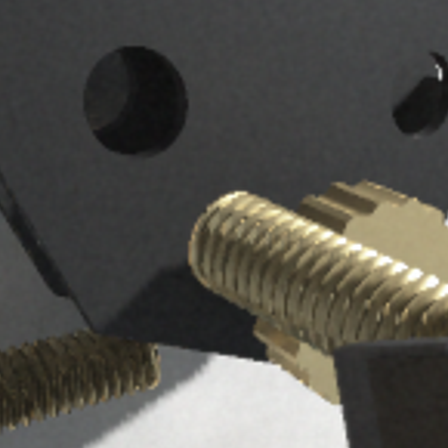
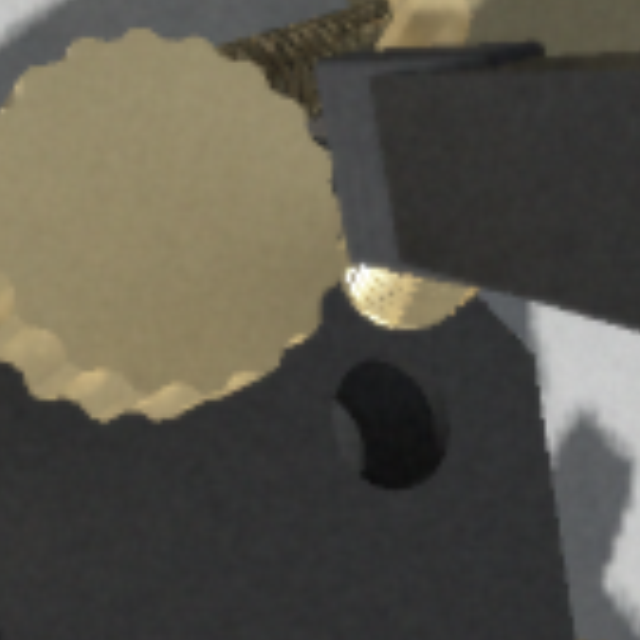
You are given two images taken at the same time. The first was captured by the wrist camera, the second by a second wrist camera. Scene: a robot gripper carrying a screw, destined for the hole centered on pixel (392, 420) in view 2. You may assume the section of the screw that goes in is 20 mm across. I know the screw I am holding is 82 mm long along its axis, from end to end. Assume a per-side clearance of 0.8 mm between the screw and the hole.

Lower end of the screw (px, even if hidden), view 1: (229, 240)
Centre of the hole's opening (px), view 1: (137, 104)
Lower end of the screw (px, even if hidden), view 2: (399, 265)
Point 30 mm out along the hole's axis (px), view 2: (497, 382)
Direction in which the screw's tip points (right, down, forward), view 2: [-0.31, 0.42, 0.85]
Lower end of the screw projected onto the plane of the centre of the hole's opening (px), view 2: (315, 312)
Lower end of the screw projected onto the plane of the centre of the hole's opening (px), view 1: (165, 204)

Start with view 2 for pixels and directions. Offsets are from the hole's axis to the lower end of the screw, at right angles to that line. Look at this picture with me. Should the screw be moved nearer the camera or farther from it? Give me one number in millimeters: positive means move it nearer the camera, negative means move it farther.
-5 mm

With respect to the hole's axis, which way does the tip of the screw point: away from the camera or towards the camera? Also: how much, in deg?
11° away

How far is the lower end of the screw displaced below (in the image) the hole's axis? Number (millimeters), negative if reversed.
-21

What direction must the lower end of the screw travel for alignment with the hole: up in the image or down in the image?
Down
